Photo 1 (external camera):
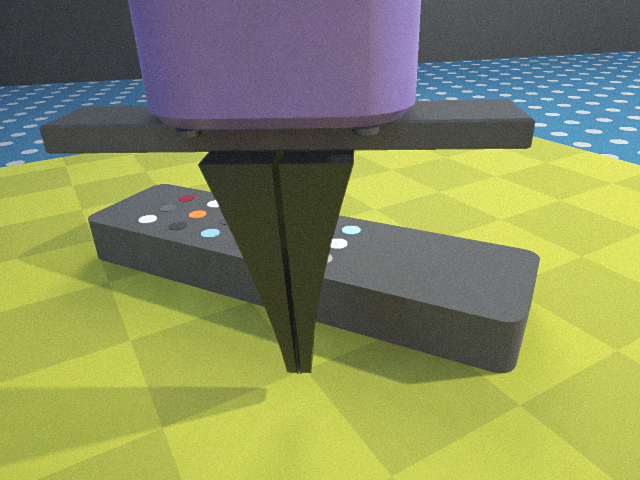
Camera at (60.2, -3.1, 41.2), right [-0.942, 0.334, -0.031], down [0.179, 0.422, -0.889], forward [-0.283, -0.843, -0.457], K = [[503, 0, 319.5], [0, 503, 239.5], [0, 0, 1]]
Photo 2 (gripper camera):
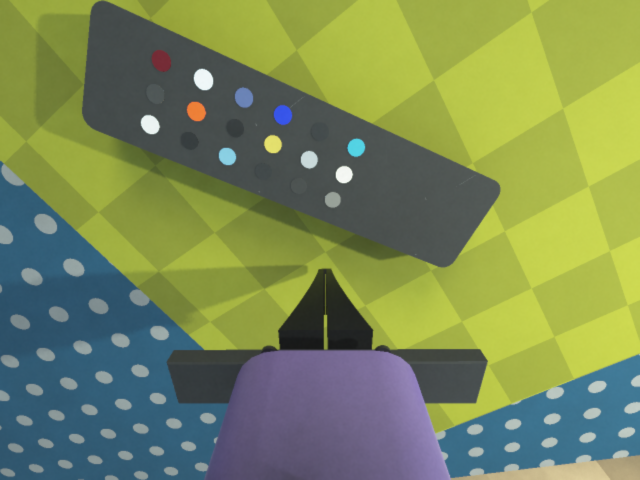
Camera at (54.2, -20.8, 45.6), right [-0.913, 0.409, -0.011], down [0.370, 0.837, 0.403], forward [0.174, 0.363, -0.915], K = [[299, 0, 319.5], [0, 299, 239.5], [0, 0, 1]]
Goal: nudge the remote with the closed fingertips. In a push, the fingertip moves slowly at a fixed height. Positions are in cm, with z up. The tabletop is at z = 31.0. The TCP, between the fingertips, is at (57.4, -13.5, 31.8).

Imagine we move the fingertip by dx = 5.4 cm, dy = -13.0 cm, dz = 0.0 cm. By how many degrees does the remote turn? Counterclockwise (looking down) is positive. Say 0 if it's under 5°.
-10

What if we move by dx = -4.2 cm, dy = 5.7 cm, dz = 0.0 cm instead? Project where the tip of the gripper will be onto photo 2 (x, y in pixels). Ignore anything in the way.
(431, 325)

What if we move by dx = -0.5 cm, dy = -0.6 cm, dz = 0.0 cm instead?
(329, 259)

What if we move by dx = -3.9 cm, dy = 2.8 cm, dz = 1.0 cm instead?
(417, 300)
